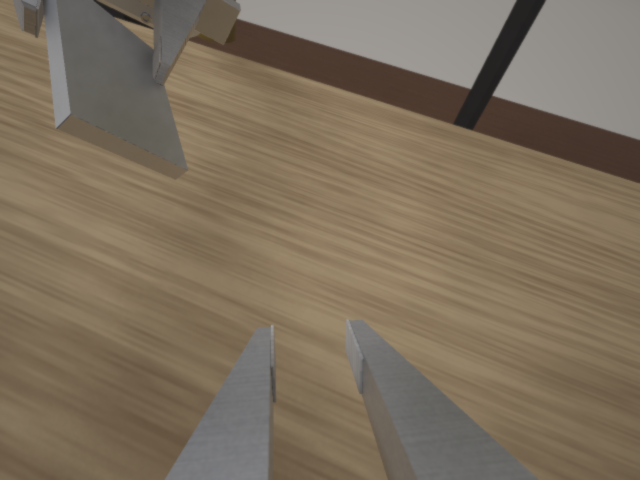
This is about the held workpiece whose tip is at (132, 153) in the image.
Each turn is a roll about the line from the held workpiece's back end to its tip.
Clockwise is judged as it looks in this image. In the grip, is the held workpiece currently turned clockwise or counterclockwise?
clockwise
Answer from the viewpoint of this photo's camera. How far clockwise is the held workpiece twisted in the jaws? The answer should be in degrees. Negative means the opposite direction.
+23
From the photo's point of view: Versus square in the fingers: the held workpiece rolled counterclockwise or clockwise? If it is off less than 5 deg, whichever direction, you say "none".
clockwise
